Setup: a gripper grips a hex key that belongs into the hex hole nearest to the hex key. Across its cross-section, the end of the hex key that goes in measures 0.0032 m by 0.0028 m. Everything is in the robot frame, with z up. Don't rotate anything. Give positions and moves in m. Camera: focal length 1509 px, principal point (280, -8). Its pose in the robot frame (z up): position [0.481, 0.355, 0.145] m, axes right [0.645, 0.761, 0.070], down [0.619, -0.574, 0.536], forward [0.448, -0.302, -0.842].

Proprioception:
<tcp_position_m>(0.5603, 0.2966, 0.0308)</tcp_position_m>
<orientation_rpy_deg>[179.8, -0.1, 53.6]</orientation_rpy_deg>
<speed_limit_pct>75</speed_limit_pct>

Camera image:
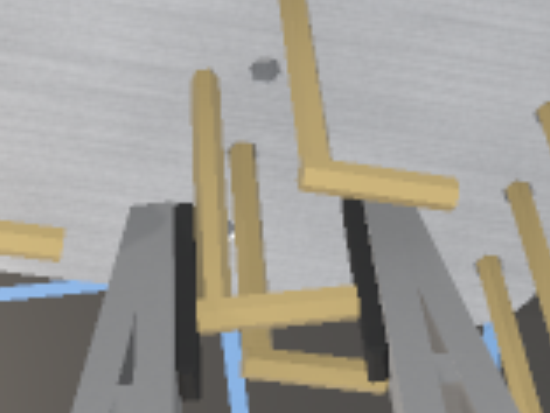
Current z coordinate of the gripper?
0.0308

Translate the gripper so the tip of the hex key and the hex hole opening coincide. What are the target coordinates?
(0.5657, 0.3011, 0.0282)
